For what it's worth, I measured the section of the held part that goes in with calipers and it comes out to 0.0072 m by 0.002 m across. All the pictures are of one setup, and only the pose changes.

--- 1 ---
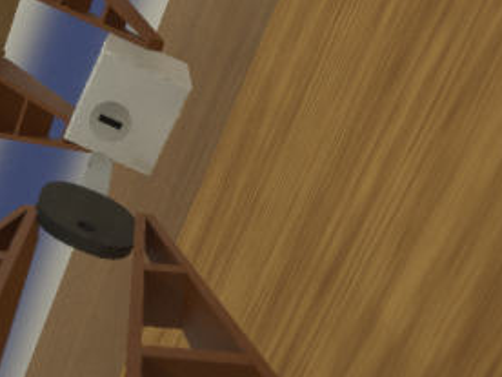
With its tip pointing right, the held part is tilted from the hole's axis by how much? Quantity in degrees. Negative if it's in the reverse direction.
0
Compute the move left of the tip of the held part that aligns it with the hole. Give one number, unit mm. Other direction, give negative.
-1
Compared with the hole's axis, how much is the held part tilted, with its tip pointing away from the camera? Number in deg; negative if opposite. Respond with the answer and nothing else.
3
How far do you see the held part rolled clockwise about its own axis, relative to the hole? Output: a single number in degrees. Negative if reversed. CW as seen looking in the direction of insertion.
-2
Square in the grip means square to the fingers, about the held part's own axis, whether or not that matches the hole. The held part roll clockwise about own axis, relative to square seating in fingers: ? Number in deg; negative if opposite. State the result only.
20
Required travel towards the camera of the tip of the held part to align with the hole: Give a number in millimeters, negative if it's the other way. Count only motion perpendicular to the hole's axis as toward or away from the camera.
5
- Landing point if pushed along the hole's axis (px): (104, 135)

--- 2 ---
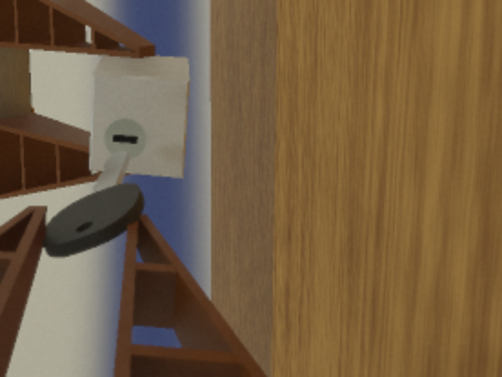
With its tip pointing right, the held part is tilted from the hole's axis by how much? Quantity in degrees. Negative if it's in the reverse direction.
3
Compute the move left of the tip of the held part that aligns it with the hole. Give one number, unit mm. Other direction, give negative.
-1
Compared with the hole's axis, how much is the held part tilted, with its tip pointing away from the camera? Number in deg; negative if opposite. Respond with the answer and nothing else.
1
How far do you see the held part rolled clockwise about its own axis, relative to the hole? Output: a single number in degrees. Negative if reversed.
-27
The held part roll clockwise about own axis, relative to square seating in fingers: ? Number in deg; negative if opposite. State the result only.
-27
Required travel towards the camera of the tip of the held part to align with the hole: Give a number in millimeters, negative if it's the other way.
-1
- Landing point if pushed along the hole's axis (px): (123, 135)
